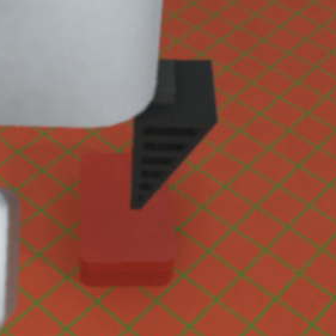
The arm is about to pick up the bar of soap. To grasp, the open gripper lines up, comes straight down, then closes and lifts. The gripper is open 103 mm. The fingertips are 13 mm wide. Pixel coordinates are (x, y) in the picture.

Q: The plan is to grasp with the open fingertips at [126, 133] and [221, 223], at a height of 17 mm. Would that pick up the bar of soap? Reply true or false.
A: false
